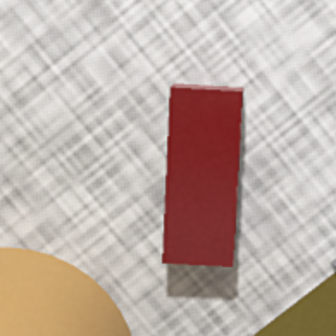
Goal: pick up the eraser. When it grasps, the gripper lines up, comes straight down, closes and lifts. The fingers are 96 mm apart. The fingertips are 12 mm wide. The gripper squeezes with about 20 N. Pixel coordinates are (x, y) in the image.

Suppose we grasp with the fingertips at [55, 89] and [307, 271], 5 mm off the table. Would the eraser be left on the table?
No
